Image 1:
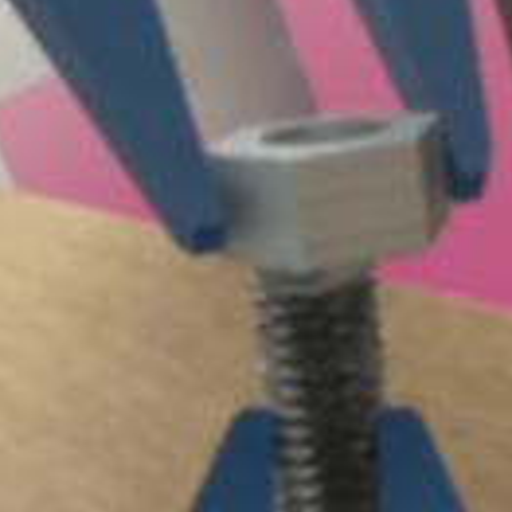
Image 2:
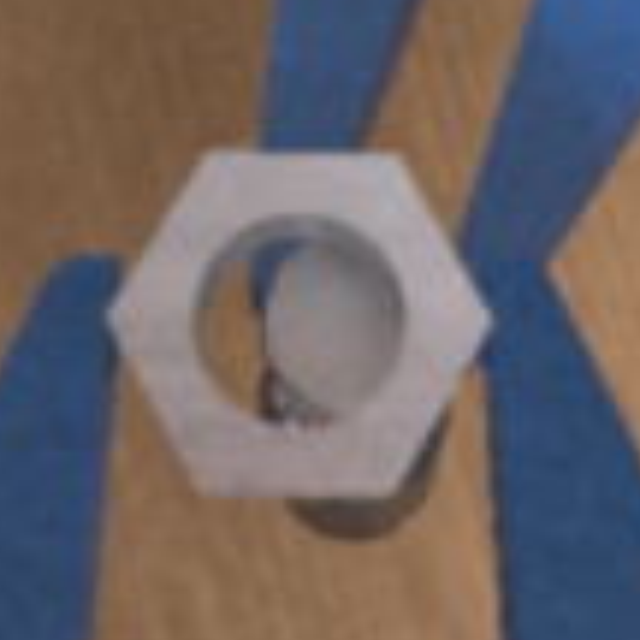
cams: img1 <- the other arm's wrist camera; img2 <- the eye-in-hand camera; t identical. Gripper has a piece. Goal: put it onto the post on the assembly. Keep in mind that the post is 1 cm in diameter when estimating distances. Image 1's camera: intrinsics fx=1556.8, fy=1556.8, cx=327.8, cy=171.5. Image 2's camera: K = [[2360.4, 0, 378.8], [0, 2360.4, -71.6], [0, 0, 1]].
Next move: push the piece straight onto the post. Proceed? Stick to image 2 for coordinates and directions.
No. Swing the piece's back end 2° up in the image, pivoting on its leading end. Shift the piece 3 mm right and 1 mm up in the image. Then slide it straight on.

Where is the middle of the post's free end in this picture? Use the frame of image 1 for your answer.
(311, 266)

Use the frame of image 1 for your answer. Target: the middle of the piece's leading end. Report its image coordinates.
(338, 241)

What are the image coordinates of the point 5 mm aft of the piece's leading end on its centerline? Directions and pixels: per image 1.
(330, 177)

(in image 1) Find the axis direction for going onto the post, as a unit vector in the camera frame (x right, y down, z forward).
[0.10, 0.97, 0.23]

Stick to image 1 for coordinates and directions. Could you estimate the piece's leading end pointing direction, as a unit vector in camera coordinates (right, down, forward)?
[0.12, 0.97, 0.19]

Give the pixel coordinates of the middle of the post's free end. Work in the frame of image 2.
(352, 321)

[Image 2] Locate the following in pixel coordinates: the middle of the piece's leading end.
(301, 337)

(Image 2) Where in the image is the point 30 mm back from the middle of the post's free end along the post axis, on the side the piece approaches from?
(350, 210)

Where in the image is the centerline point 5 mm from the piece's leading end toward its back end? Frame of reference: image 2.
(300, 326)

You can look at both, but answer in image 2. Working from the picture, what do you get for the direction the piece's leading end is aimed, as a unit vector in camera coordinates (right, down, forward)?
[-0.02, 0.27, 0.96]

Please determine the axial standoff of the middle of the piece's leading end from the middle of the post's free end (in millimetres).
1 mm

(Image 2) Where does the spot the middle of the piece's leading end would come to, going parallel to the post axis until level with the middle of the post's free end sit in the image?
(302, 340)

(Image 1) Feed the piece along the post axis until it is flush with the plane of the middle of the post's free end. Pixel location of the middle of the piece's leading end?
(339, 257)

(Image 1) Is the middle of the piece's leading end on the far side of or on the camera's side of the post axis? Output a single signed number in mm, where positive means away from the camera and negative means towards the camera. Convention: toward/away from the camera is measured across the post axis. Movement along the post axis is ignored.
2
